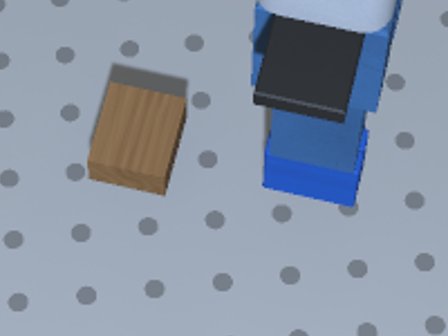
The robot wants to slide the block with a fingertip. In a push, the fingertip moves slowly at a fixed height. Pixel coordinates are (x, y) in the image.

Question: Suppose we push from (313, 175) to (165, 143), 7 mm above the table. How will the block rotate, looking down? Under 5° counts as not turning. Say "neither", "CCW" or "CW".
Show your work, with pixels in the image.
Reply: In the image, it goes mostly left.
The center of mass is at (137, 138).
The push's line passes through the center of mass.
Pushing left, through the center of mass, slides it with almost no turn.
Answer: neither
